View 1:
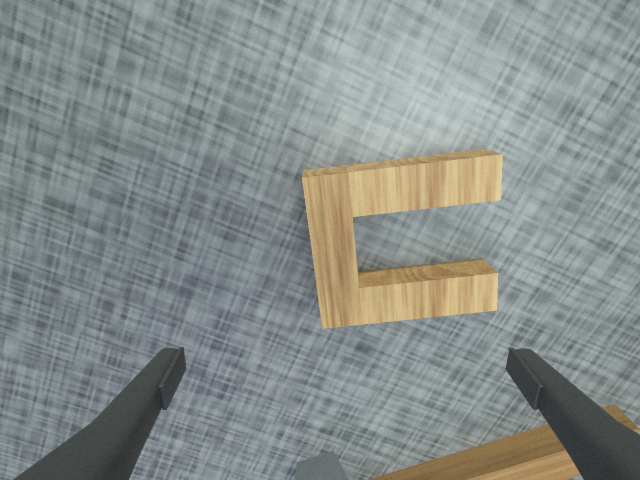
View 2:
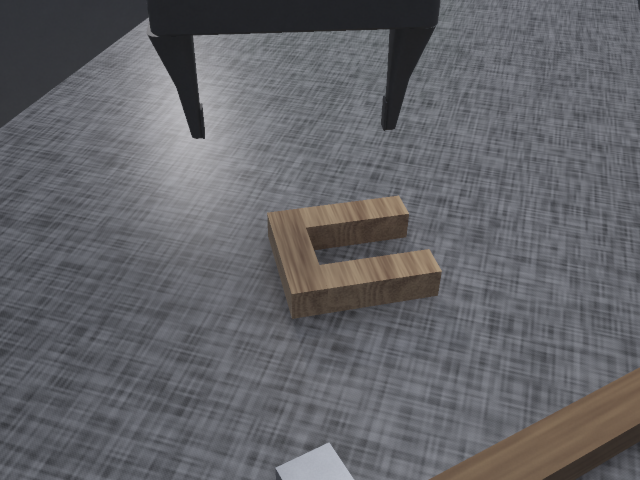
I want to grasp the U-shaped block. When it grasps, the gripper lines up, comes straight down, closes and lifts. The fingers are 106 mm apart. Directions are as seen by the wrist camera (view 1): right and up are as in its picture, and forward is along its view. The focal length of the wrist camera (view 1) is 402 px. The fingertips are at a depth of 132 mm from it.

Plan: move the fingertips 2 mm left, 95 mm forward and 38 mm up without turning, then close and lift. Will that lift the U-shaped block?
Yes.

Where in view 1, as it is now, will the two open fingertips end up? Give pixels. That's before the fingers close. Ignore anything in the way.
(237, 241) and (424, 242)

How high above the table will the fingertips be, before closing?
9 mm

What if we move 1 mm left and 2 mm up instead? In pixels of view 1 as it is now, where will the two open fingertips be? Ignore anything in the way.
(181, 350) and (503, 351)

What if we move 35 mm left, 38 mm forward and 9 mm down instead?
(131, 353) and (382, 354)

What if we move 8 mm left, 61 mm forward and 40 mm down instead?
(211, 403) and (430, 403)

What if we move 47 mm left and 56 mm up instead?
(43, 186) and (366, 187)

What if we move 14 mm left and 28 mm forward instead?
(173, 336) and (438, 337)

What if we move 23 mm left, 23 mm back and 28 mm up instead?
(72, 279) and (461, 280)

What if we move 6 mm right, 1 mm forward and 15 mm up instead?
(205, 310) and (525, 311)
